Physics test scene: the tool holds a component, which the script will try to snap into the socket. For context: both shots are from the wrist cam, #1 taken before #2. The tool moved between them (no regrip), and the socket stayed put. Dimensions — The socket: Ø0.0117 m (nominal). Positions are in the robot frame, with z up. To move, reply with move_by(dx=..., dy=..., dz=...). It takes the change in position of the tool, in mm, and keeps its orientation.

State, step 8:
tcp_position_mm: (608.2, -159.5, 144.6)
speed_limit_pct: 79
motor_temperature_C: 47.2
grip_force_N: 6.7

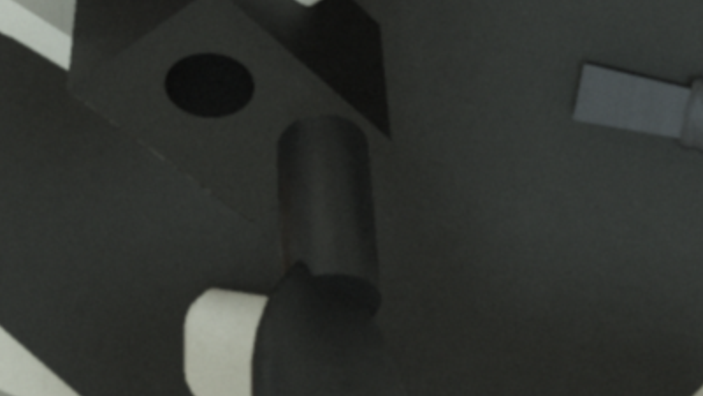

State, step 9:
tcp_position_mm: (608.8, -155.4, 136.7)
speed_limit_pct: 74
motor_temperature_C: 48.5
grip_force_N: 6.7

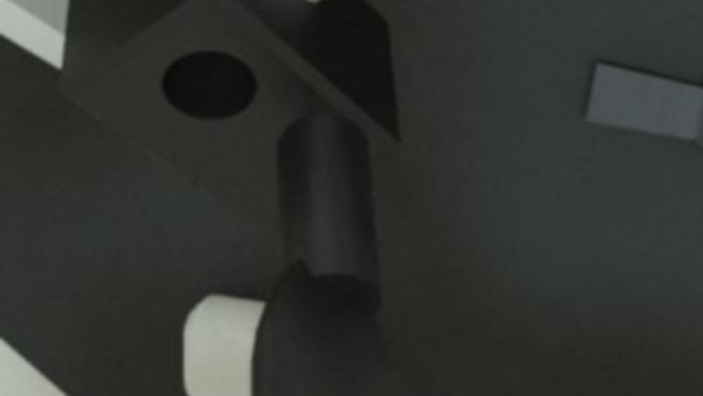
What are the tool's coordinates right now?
(608.8, -155.4, 136.7)
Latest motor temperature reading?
48.5 C
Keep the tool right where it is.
move_by(dx=0.0, dy=0.0, dz=0.0)
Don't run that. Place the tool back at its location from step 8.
move_by(dx=-0.6, dy=-4.1, dz=7.9)
